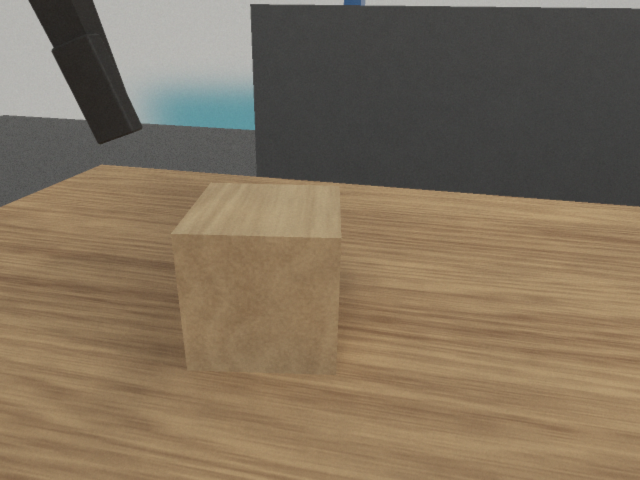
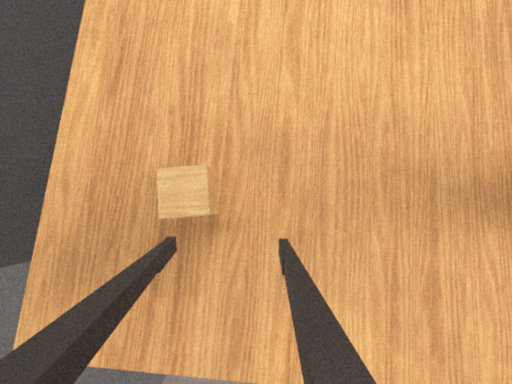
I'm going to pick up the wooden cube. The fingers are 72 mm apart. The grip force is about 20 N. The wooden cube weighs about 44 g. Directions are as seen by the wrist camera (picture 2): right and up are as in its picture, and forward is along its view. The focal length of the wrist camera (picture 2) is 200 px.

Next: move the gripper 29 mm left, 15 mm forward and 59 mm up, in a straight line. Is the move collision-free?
Yes.
